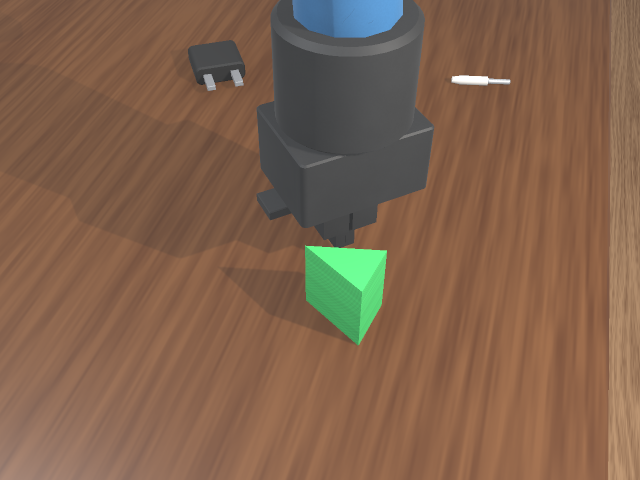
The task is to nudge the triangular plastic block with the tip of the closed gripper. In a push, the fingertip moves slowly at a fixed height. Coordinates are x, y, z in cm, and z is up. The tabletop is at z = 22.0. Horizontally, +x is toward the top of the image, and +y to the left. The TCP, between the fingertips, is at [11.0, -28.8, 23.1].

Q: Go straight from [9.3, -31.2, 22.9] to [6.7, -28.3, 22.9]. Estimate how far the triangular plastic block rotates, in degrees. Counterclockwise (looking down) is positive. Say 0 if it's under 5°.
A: 31
